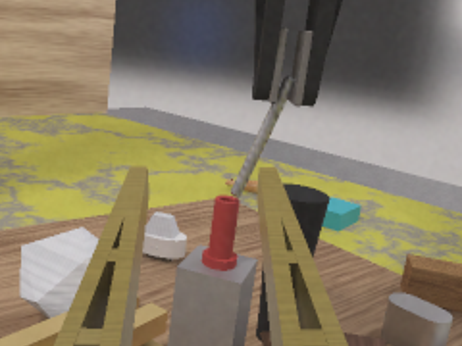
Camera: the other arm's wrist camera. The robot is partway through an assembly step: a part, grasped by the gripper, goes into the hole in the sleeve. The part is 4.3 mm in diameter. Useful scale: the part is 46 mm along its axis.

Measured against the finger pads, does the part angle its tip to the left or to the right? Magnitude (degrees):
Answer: 16° left

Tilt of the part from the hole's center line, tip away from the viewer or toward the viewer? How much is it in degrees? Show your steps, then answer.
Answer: If it were straight, the part would be seen about 74° from end-on
It's seen about 71° from end-on
Its rear end leans 74 - 71 = 3° toward the viewer, so its tip points away from the viewer
Answer: 3° away

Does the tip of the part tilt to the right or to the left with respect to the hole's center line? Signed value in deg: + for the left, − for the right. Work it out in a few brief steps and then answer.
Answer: Tip at (235, 194)
30 mm back along its center line: (270, 120)
If it were straight, that would be at (246, 113)
The difference has a component of 24.9 px to the right
At about 2.9 px/mm, that's 24.9 / 2.9 = 8.6 mm
Its rear end leans asin(8.6 / 30) = 17° that way, so its tip points to the left
Answer: 17

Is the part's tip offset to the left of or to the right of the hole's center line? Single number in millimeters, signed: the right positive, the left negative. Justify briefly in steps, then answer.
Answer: Tip at (235, 194), hole at (227, 198)
Gap along the axis ≈ 2.6 mm
Pushed straight in, it lands at (234, 201)
Its miss has a component of 6.8 px to the right
Scale that way ≈ 2.75 px/mm
Offset = 6.8 / 2.75 = 2.5 mm
Answer: 2.5
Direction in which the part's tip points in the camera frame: [-0.39, 0.87, 0.29]
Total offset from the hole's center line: 3.5 mm
